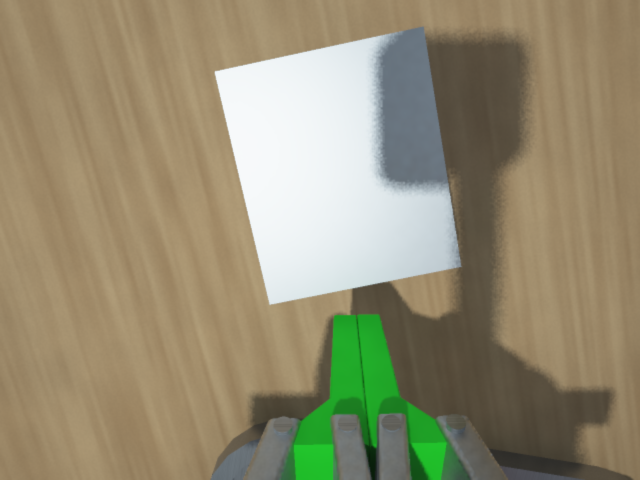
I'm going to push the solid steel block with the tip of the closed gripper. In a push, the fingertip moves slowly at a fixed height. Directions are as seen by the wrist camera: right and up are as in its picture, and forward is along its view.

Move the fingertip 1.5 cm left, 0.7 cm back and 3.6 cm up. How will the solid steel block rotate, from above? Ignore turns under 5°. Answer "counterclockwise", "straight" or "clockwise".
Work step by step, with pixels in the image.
The push goes from (356, 339) to (307, 226).
In the image, it goes mostly up.
The center of mass is at (340, 168).
The push's line passes left of the center of mass.
Pushing up, left of the center of mass, turns it clockwise.
Answer: clockwise
